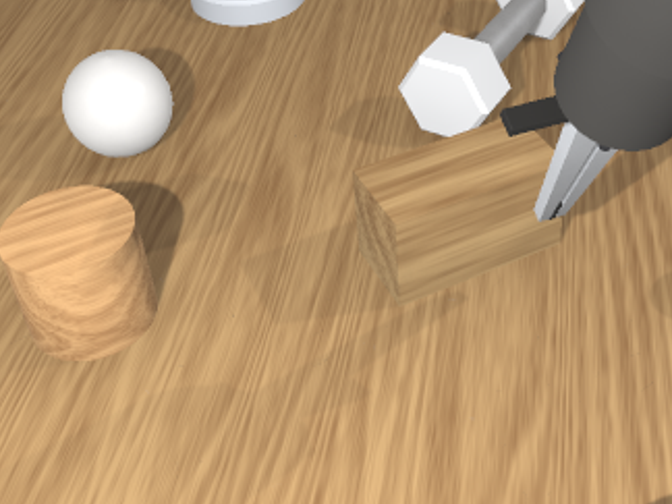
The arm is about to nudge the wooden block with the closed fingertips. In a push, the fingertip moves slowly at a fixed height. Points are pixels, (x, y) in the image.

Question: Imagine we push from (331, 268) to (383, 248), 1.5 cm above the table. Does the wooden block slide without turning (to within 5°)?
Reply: Yes
